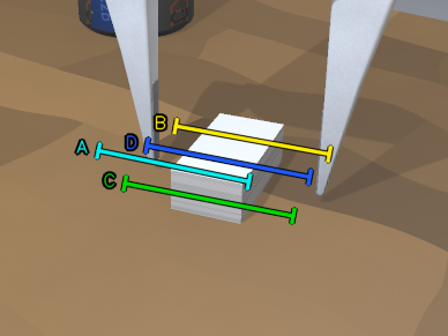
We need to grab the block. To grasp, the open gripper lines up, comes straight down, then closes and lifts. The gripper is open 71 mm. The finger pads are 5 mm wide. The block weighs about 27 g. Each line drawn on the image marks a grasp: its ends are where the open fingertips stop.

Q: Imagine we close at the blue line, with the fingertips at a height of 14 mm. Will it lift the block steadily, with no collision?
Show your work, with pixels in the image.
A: Open fingertips: [147, 145] and [309, 177]
Way in: clear.
The fingers overlap it by 4 mm from their tips.
Width at the pads: 29 mm
Once gripped, the pads press on it head-on.
Weight: about 27 g
Center of mass: [229, 164], 6 mm horizontally from the middle of where it's gripped
The pads can hold that.
Answer: Yes
